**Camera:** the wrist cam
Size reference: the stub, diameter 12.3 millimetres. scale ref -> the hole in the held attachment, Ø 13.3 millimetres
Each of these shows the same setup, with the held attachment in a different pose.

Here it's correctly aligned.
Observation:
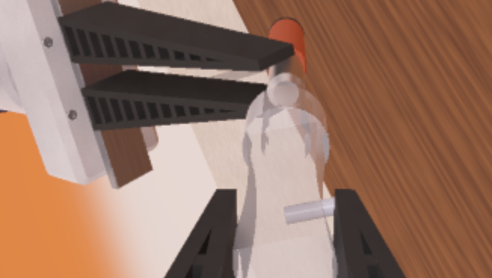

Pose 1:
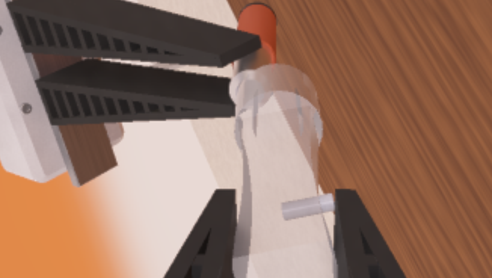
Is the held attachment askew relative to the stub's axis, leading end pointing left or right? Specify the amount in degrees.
1.5° left

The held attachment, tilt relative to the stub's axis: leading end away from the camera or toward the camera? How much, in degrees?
3.7° toward

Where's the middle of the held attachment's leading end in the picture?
[276, 101]

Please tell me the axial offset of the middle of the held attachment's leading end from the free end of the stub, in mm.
5.7

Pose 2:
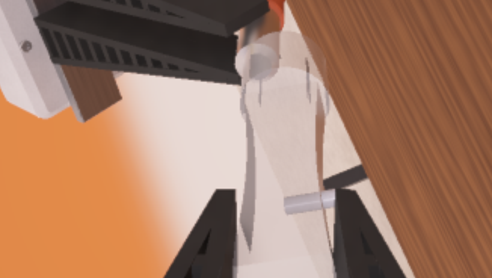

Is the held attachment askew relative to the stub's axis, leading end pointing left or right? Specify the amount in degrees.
0.6° left

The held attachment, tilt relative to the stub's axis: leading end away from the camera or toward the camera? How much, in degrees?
2.9° toward

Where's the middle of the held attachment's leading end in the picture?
[284, 67]

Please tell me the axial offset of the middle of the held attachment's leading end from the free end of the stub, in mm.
0.9

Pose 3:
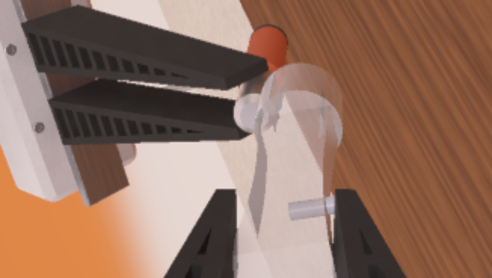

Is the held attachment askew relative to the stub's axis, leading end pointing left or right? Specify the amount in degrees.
1.4° right

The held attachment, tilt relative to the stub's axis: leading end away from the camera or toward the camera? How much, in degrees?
5.8° toward

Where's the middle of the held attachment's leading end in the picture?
[301, 100]

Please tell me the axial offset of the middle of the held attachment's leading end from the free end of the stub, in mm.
1.3

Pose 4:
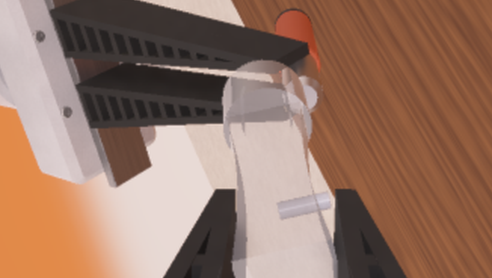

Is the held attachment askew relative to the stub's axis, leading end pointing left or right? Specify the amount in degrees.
2.9° left

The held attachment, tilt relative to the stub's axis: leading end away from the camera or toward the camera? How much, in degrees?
4.9° toward

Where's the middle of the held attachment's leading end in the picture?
[263, 97]

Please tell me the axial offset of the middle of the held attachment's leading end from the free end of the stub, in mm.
13.9

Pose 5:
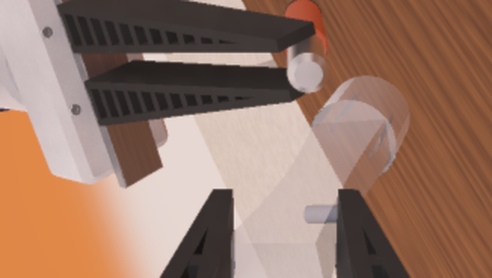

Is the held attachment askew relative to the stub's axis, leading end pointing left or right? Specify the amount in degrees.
20.1° right

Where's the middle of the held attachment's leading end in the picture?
[369, 114]

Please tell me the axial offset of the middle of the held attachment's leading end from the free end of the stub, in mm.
12.5

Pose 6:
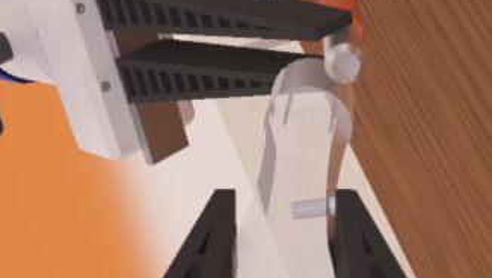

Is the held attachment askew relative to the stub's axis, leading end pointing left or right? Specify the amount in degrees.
4.9° right

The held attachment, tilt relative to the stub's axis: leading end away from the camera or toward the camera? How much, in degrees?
5.1° toward

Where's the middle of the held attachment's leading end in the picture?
[313, 95]

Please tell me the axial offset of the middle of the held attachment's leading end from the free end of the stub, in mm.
9.4

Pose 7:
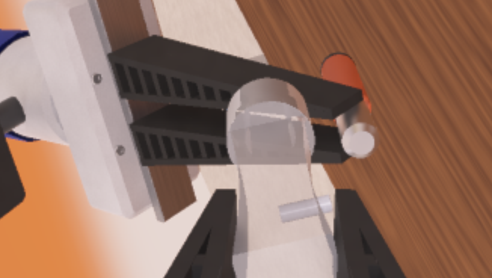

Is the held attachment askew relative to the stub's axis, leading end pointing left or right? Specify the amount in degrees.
2.6° left

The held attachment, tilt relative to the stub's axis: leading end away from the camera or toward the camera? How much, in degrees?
1.9° toward

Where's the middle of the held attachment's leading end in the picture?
[267, 115]

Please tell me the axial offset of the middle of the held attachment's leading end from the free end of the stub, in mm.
20.1
